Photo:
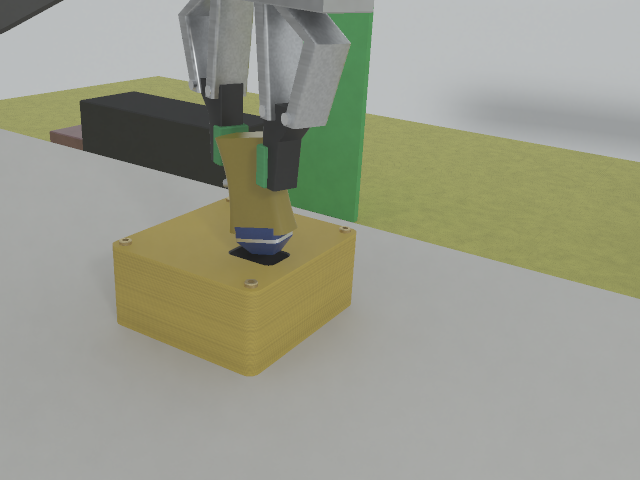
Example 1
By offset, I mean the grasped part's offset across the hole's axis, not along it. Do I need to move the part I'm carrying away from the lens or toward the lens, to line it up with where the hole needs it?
I need to move it away from the lens.

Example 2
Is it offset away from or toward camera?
Toward

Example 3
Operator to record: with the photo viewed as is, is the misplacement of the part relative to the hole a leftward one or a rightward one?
Rightward

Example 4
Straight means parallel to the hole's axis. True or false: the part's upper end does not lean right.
true

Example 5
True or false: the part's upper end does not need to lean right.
false

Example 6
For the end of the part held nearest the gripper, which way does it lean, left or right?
left

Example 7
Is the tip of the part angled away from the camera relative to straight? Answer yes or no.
no

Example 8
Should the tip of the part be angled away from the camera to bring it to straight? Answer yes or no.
yes
